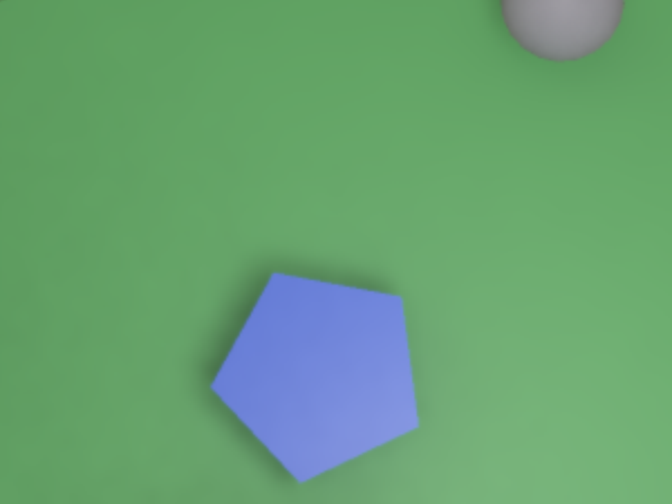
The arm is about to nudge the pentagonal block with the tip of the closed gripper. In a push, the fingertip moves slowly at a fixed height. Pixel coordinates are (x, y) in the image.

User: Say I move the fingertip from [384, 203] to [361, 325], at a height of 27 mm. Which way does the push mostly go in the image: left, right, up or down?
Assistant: down

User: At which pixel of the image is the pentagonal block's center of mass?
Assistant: [320, 374]

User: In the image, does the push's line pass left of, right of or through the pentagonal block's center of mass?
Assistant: Right of it

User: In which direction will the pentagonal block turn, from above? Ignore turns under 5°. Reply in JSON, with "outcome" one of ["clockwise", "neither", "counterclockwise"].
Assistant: {"outcome": "clockwise"}
